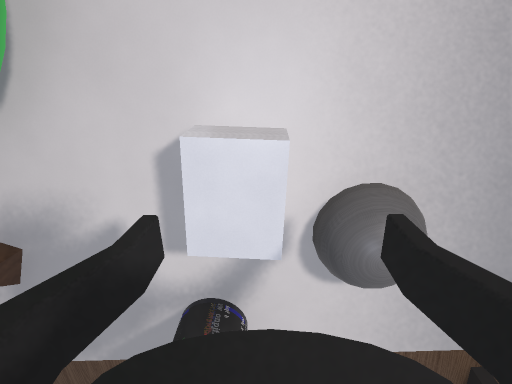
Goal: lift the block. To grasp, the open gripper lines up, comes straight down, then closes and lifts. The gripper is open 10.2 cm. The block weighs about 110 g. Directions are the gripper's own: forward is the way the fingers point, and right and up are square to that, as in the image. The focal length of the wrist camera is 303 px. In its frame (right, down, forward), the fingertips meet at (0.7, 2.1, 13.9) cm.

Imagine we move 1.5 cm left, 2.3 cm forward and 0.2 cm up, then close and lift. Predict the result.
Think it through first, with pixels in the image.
Open fingertips: (146, 212) and (339, 211)
Their height above the table: 3.7 cm
Way in: clear.
Between the pads: nothing. They close 0.3 cm short of it.
Answer: The fingers miss it, and close on air.

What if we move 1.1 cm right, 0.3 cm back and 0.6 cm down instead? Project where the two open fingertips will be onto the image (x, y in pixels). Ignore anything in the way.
(184, 251) and (409, 252)
